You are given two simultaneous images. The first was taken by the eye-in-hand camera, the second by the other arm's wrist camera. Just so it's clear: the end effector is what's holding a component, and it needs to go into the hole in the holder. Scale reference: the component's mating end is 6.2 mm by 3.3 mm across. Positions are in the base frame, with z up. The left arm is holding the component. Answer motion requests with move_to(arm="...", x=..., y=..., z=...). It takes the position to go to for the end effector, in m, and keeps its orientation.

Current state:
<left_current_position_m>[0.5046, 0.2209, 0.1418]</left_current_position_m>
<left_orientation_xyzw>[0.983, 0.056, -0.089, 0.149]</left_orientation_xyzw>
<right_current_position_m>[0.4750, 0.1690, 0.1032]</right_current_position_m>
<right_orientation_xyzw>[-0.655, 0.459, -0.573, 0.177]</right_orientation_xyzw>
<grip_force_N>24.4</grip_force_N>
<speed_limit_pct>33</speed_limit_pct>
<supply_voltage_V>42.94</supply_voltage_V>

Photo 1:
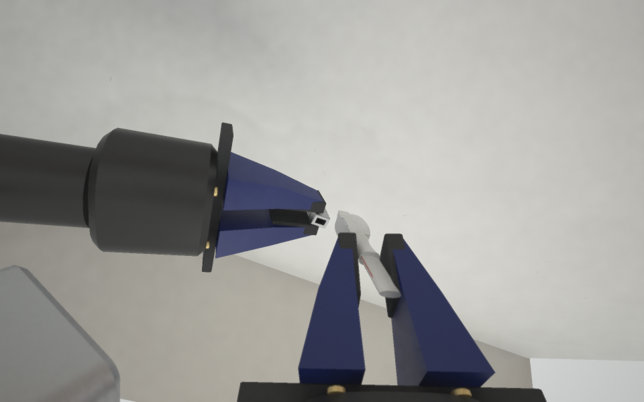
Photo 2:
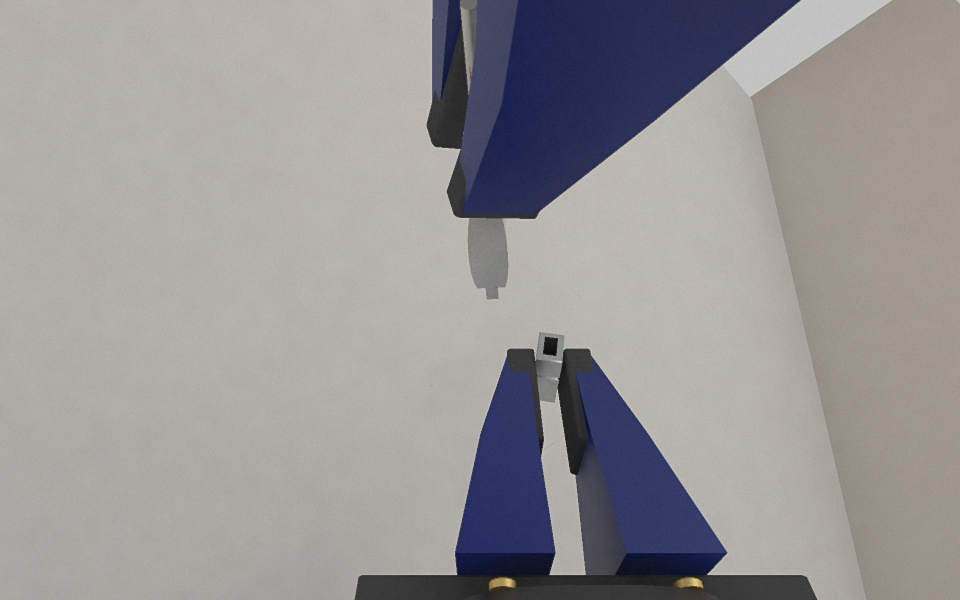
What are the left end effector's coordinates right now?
[0.5046, 0.2209, 0.1418]
